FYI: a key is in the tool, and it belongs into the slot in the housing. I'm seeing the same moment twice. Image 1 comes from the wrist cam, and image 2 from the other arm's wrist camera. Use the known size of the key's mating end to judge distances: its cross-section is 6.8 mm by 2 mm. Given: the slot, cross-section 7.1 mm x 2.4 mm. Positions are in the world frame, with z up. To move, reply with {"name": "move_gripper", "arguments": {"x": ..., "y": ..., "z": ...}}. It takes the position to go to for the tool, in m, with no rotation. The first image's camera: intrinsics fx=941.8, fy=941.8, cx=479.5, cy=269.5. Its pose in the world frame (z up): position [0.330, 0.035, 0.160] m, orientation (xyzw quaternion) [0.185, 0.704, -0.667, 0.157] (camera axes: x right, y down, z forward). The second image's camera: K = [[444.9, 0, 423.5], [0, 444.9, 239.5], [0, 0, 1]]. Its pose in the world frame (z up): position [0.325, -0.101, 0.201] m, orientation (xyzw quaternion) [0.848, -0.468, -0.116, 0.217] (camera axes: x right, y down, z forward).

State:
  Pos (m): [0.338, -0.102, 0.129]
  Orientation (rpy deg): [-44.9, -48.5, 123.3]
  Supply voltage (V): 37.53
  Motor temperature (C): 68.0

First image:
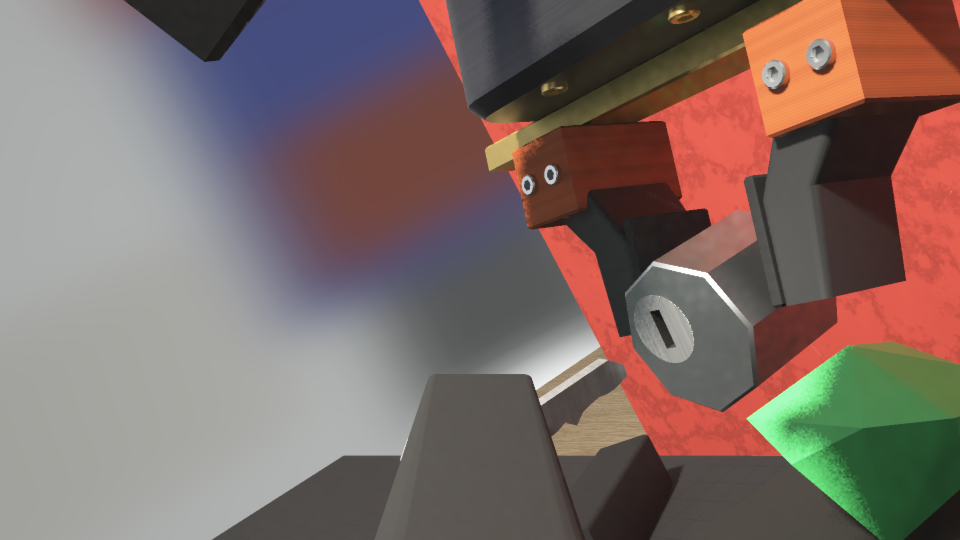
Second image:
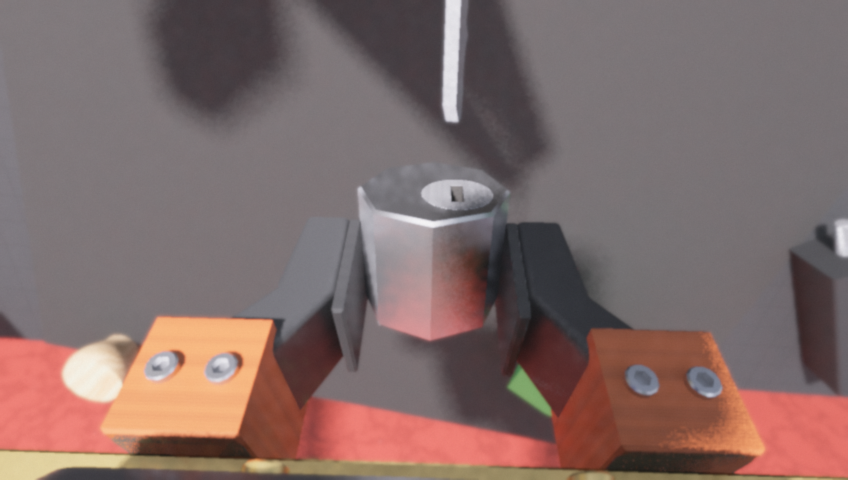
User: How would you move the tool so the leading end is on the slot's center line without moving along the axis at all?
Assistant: {"name": "move_gripper", "arguments": {"x": 0.339, "y": -0.103, "z": 0.130}}
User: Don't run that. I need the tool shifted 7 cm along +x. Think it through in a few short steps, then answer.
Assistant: Now at [0.338, -0.102, 0.129]
Move by [0.070, 0.000, 0.000]
x: 0.338 + 0.070 = 0.408
y: -0.102 + 0.000 = -0.102
z: 0.129 + 0.000 = 0.129
Answer: {"name": "move_gripper", "arguments": {"x": 0.408, "y": -0.102, "z": 0.129}}
